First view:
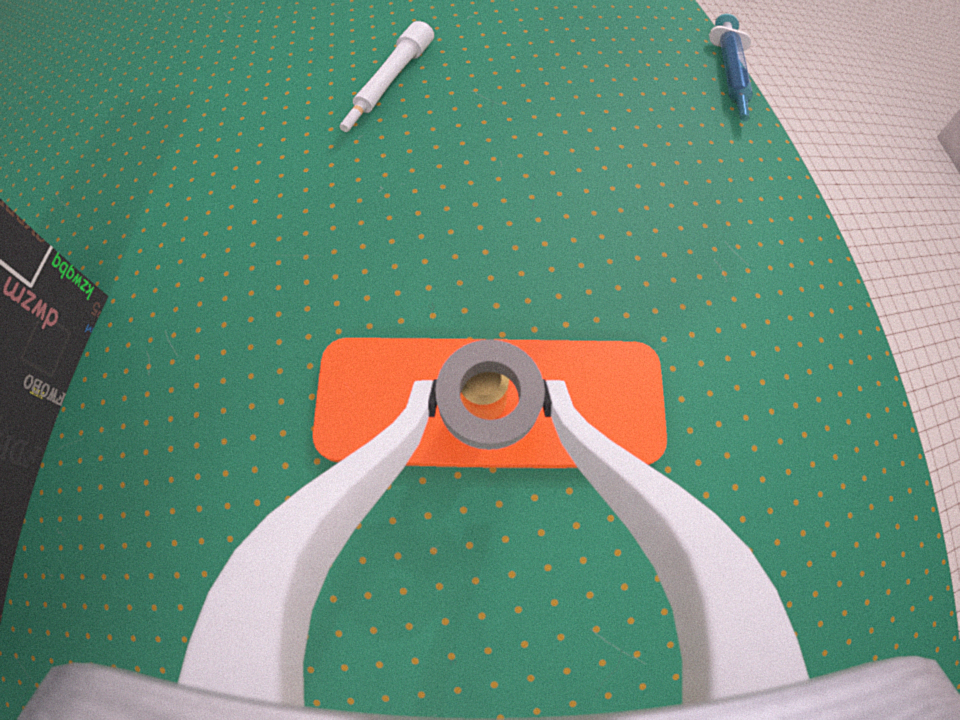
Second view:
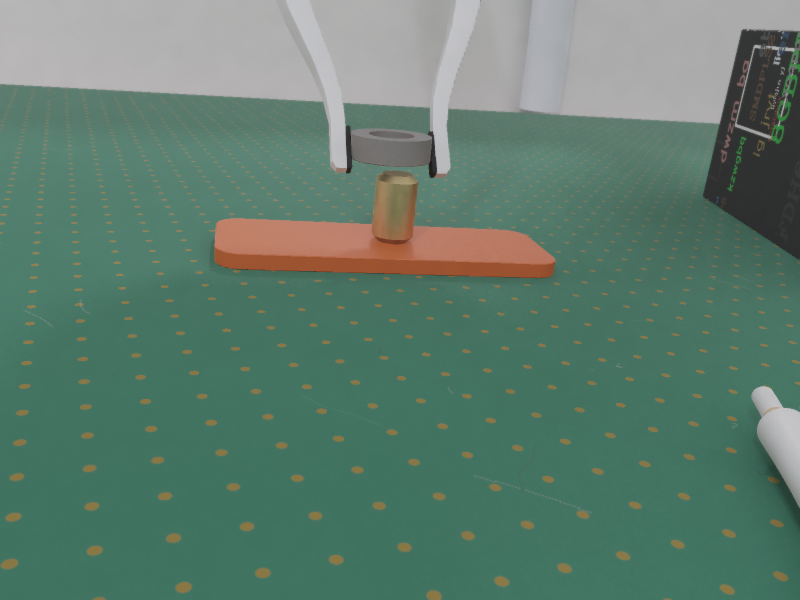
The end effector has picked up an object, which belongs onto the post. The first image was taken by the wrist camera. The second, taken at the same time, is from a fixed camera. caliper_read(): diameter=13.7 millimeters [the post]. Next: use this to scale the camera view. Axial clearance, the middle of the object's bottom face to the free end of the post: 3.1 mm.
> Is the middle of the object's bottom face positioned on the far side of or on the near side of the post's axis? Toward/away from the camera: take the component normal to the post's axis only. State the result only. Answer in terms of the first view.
near side
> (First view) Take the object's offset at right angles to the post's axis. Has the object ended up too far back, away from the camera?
No
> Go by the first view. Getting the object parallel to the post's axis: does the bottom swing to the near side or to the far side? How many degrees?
0.4° to the near side
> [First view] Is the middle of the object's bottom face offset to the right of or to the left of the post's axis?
right
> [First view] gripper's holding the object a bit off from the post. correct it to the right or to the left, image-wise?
to the left
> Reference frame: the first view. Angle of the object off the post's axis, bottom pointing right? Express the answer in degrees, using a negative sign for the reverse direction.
-1.4
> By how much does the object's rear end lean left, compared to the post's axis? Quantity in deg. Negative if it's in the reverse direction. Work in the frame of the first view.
-1.4
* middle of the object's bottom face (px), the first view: (489, 399)
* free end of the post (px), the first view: (483, 377)
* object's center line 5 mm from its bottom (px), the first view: (489, 393)
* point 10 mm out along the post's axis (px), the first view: (483, 364)
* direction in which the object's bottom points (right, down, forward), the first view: [-0.01, 0.35, 0.94]
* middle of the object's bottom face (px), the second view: (389, 159)
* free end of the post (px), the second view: (398, 173)
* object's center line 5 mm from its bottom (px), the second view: (390, 143)
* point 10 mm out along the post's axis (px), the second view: (401, 142)
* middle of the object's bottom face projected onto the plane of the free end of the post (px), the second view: (389, 168)
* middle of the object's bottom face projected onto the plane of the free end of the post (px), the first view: (489, 402)
